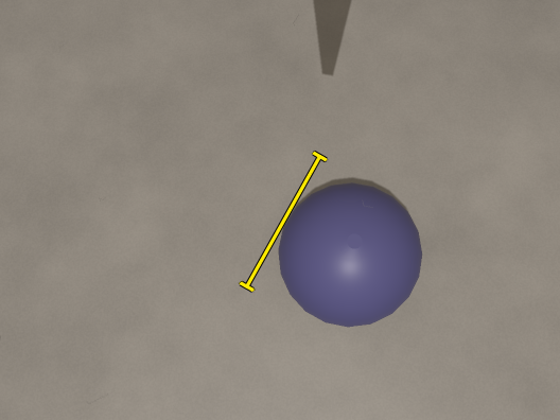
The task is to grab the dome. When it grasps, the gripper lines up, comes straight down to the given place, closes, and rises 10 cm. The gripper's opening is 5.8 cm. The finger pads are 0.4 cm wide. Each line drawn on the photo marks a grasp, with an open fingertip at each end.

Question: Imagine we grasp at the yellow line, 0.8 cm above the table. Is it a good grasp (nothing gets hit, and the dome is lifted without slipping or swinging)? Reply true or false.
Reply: false
